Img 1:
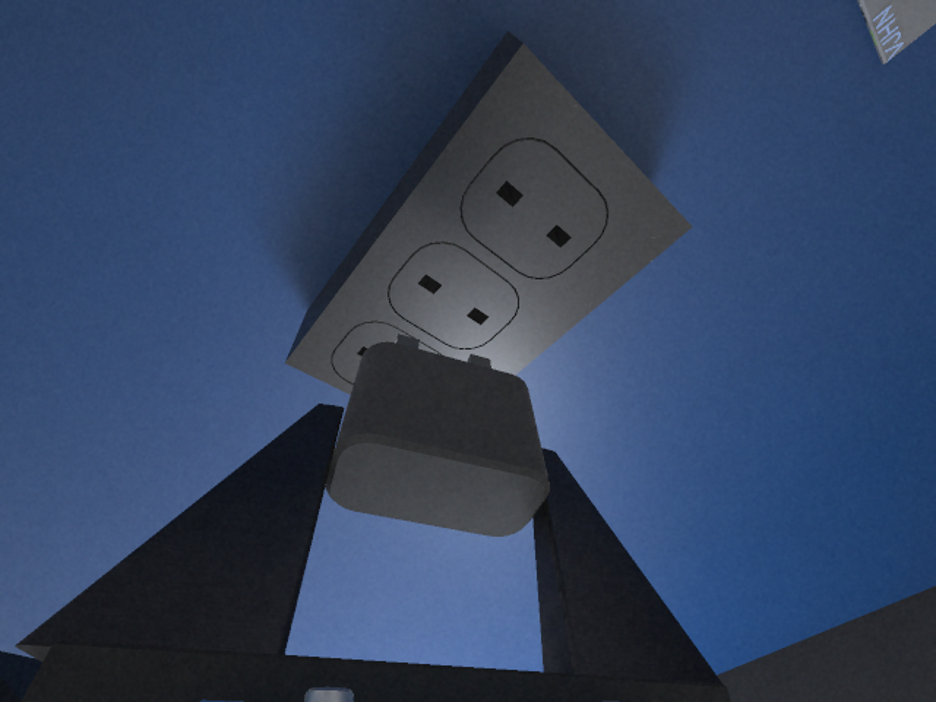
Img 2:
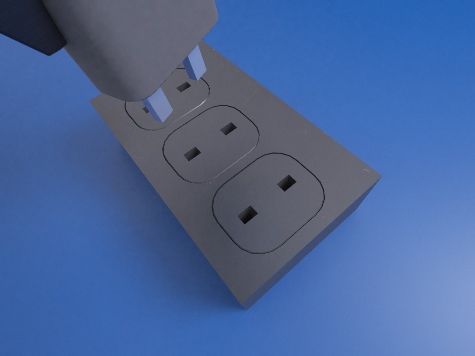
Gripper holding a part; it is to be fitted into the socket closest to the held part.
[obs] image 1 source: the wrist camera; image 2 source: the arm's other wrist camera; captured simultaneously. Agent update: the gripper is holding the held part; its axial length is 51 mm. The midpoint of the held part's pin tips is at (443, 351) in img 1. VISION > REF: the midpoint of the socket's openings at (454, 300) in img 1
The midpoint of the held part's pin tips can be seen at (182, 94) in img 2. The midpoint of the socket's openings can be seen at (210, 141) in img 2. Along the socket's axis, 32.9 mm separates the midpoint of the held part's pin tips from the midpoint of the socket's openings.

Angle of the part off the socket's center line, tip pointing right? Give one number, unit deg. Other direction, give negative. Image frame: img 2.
5

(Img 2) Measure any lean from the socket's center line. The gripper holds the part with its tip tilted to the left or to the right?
The tip is tilted to the right.

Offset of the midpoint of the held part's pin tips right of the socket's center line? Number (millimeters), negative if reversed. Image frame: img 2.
-5.4

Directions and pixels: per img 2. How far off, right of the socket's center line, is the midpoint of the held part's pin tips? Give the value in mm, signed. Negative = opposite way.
-5.4

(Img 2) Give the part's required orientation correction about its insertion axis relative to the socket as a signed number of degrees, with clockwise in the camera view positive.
20°

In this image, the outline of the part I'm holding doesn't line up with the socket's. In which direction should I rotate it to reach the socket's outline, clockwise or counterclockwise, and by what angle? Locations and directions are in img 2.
Clockwise, 20°.

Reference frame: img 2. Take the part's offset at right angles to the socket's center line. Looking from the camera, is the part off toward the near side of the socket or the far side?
Near side

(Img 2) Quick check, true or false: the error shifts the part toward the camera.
True

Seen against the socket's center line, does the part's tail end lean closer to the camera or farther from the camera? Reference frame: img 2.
farther

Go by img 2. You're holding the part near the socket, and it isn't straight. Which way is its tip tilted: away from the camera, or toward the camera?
toward

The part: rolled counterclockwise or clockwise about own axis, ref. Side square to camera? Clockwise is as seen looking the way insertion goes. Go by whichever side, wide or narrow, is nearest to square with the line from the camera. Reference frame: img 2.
counterclockwise
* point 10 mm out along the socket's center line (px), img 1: (454, 317)
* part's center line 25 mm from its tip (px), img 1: (441, 407)
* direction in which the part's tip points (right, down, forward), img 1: [-0.03, -0.56, 0.83]
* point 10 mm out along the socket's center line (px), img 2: (206, 127)
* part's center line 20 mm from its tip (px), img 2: (158, 46)
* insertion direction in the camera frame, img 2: [0.09, 0.48, 0.87]
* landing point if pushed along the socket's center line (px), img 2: (200, 146)
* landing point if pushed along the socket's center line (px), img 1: (443, 291)

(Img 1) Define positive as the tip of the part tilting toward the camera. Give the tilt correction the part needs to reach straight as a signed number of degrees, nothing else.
6

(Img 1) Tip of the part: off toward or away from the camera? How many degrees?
Away, 6°
